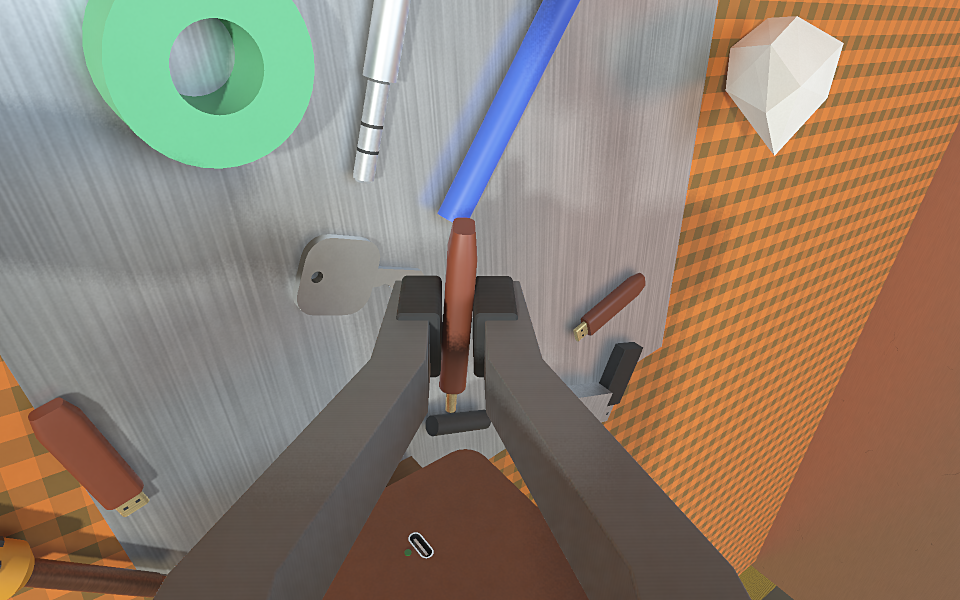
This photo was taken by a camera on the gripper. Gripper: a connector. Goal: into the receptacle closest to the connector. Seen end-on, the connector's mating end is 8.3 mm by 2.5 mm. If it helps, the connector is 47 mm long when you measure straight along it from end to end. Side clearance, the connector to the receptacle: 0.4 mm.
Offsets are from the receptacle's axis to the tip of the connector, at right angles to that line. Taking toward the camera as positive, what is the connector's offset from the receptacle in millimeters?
0.9 mm
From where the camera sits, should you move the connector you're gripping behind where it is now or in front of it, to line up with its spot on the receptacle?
Behind
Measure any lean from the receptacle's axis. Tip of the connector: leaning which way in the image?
Left
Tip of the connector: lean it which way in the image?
Right
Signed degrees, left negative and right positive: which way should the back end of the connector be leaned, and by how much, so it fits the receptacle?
-3°
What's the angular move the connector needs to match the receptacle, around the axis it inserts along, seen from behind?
37 degrees counterclockwise
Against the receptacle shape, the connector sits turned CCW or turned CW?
CW
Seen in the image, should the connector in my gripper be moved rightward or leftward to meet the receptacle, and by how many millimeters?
Leftward, 7.9 mm
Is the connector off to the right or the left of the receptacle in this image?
The right
